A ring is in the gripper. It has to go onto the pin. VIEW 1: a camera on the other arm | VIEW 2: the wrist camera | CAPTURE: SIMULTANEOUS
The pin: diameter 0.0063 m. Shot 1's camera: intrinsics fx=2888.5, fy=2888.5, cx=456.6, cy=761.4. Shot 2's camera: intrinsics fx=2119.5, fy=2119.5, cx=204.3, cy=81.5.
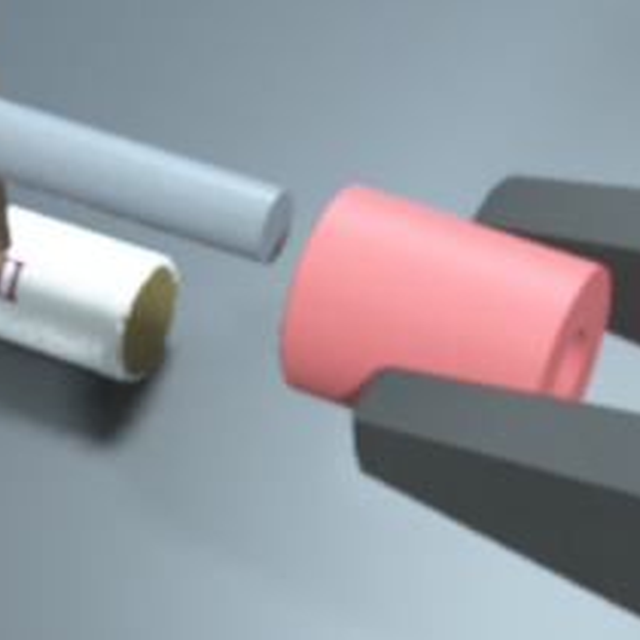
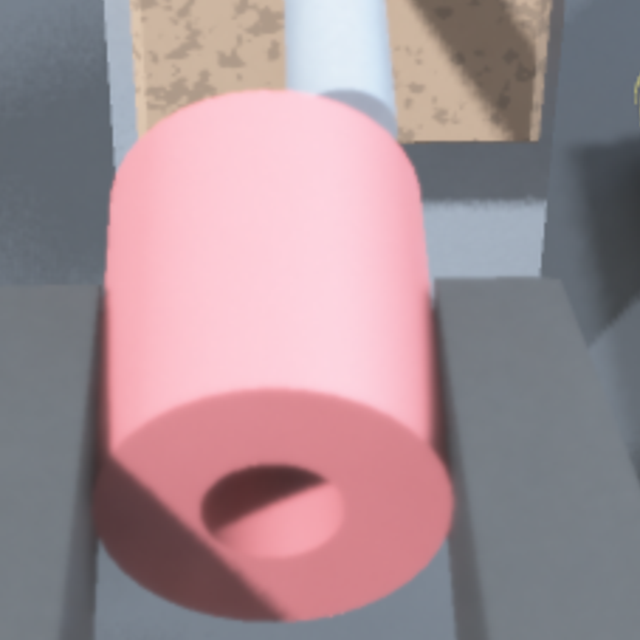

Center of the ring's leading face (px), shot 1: x=324, y=287
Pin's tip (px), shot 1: x=276, y=227
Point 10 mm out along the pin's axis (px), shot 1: x=387, y=263
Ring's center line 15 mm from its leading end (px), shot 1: x=495, y=345
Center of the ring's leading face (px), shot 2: x=265, y=207
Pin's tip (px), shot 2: x=342, y=132
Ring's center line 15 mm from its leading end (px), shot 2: x=269, y=410
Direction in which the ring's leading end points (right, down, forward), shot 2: [0.01, -0.63, 0.78]
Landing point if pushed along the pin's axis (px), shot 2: x=264, y=134
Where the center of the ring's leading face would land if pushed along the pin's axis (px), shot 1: x=252, y=263
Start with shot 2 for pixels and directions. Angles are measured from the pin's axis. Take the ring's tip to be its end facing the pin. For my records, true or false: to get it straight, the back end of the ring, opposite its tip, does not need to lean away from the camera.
True
